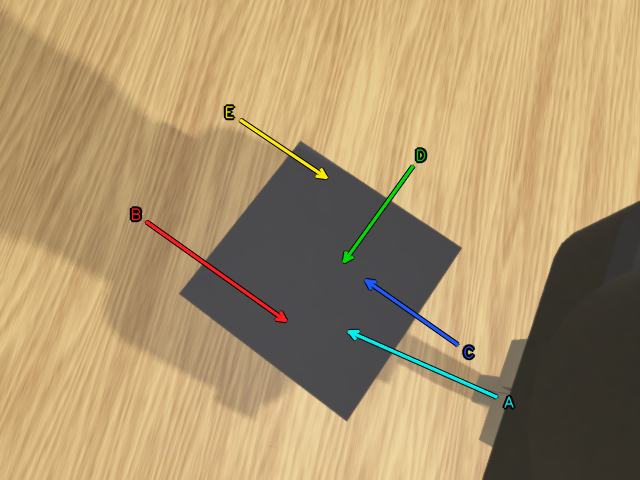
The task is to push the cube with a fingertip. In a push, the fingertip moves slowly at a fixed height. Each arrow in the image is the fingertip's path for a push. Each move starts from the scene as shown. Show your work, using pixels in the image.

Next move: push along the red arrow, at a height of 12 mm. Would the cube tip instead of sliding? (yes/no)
Center of mass: (322, 285)
Path: (146, 222) to (285, 320)
The push is 12 mm up, and the edge of the base is 34 mm past the center of mass.
Tipping takes table friction over about 2.8, and most tables have less.
Answer: no

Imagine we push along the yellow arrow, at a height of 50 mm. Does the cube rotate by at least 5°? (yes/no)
Center of mass: (322, 285)
Path: (241, 120) to (325, 177)
Looking along the push, its line passes 29 mm left of the center of mass.
Pushing on the left turns it clockwise.
Answer: yes
